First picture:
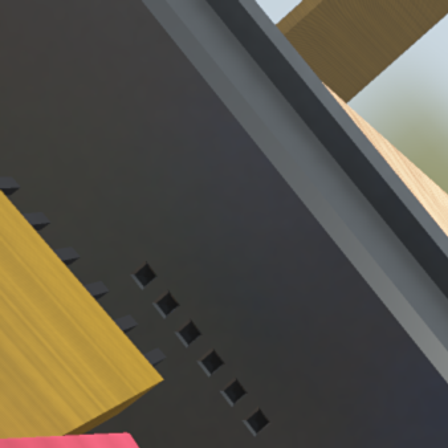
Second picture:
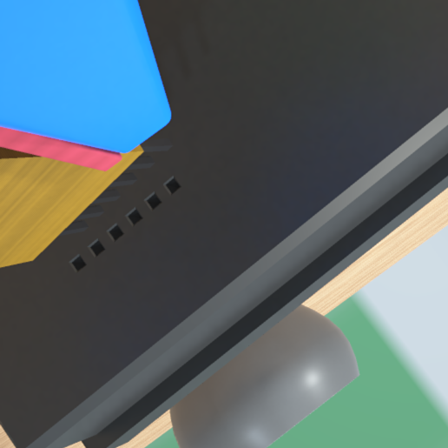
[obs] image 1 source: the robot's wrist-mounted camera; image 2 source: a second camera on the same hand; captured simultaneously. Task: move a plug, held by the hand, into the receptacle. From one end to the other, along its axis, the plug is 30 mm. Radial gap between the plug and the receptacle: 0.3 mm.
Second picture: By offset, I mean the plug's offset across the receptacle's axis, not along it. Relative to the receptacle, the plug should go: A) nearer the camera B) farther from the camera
B
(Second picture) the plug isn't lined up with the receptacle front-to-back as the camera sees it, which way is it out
forward, toward the camera
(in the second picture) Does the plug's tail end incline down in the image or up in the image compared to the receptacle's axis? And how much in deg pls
13° down
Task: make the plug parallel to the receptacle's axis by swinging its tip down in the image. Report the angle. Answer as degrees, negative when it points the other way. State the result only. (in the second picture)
13
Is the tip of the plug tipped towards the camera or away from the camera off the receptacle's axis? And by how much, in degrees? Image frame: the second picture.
12° towards
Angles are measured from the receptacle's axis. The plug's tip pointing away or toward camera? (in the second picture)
toward
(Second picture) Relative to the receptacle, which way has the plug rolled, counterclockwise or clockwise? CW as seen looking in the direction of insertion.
Clockwise
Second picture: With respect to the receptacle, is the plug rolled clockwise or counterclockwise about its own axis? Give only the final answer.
Clockwise
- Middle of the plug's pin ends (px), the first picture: x=85, y=272
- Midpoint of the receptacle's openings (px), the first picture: x=199, y=347
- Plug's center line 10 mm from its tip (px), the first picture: x=26, y=286
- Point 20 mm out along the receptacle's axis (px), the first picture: x=51, y=333
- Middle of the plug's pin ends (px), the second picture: x=124, y=186
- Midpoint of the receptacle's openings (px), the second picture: x=124, y=224
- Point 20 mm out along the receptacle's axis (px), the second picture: x=26, y=214
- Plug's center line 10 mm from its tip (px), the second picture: x=57, y=194
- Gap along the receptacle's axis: 10.2 mm
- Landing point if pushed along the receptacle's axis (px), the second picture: x=164, y=194
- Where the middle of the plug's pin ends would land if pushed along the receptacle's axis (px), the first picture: x=156, y=286
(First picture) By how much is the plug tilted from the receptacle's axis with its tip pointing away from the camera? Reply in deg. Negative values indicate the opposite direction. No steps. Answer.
13
